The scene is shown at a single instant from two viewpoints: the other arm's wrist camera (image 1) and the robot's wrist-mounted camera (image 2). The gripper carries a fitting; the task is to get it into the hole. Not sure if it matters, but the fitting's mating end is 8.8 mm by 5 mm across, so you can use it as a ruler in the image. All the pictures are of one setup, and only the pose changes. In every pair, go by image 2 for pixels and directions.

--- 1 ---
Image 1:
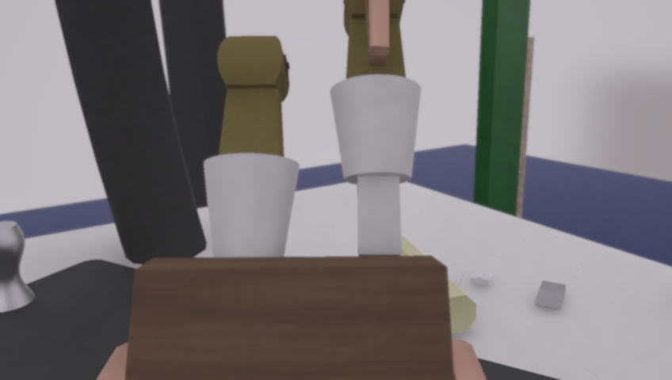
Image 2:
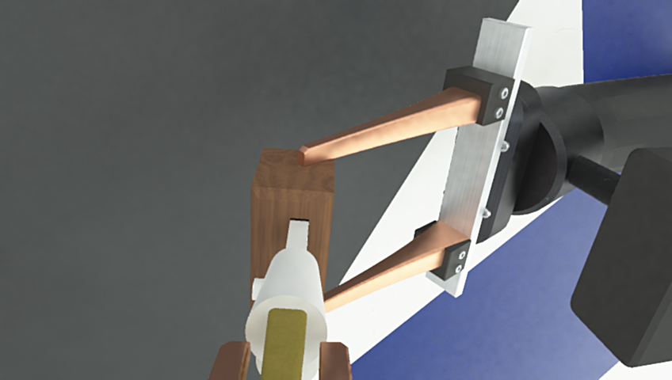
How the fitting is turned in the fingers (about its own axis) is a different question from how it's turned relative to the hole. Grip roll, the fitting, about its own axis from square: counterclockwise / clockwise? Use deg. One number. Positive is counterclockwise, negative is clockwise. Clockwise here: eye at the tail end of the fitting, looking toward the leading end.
-5

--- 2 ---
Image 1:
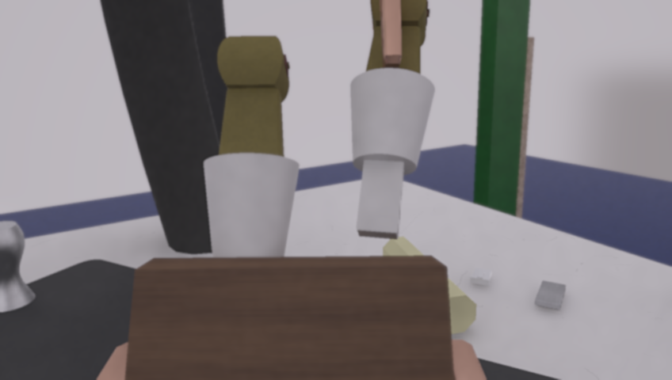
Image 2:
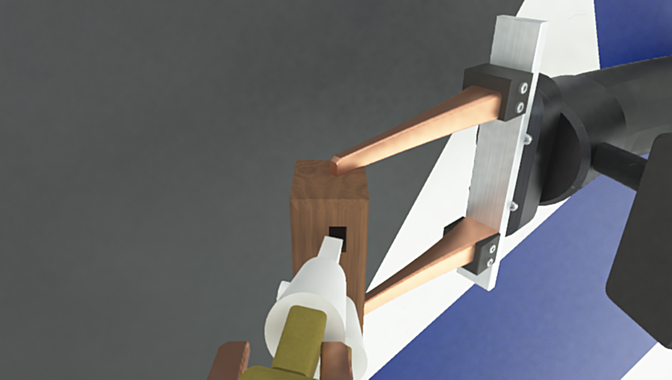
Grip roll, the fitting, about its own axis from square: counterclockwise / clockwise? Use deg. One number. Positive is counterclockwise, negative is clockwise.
-9
